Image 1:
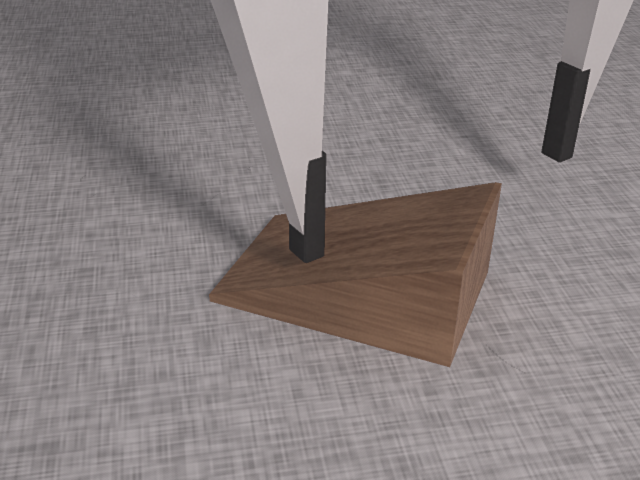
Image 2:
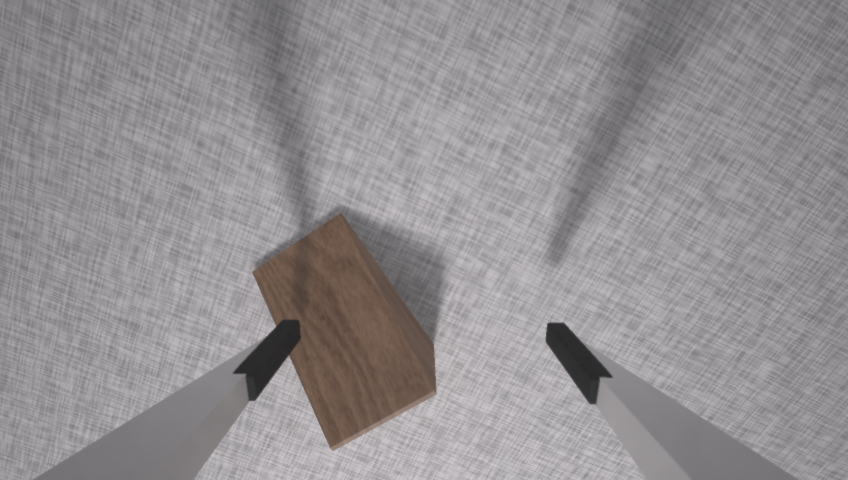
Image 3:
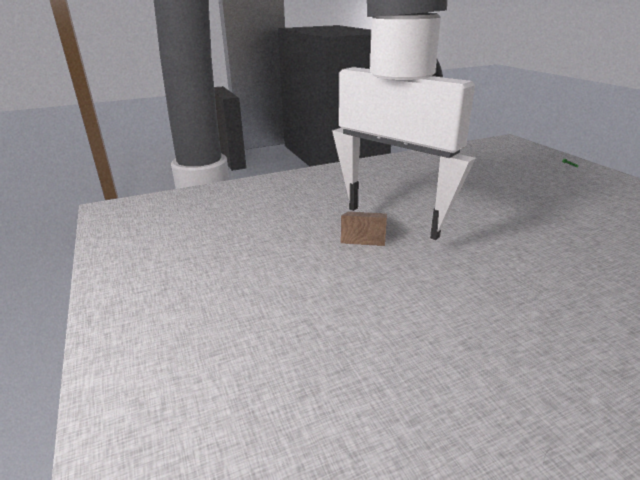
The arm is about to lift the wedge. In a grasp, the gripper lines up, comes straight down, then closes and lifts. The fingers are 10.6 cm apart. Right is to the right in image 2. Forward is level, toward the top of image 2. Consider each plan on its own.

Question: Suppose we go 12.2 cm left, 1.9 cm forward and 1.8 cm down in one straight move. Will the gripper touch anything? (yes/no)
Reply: yes

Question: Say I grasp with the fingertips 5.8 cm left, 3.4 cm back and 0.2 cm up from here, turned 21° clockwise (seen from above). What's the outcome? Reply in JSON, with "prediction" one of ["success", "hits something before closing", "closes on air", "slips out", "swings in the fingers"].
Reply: {"prediction": "slips out"}

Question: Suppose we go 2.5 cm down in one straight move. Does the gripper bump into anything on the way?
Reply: Yes.

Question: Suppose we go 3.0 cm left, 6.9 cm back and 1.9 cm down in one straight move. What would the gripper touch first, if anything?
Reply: The wedge
